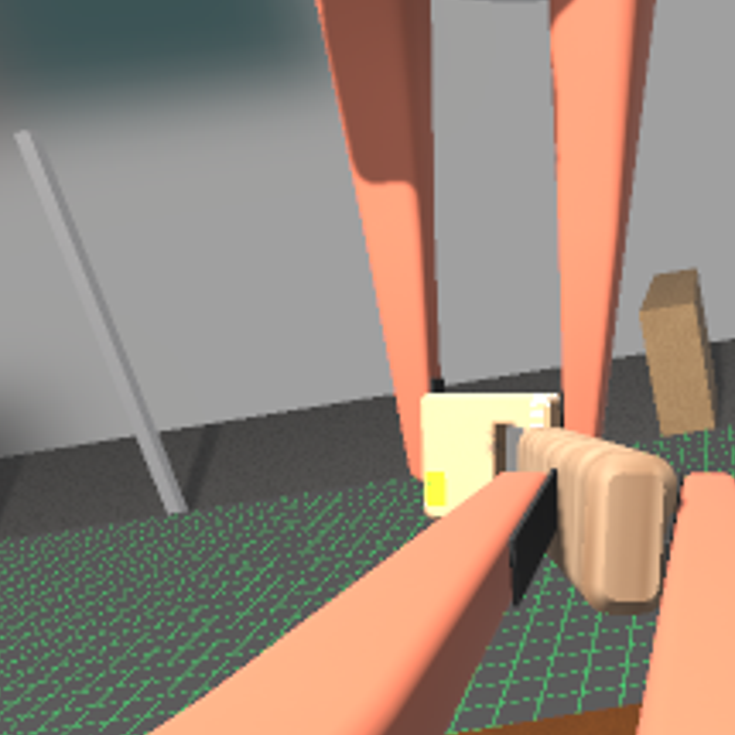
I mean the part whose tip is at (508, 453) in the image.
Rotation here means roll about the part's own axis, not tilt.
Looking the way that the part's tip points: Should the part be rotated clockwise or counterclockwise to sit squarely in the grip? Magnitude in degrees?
counterclockwise, 3 degrees
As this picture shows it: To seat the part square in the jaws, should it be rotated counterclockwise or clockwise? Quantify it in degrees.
counterclockwise, 3 degrees
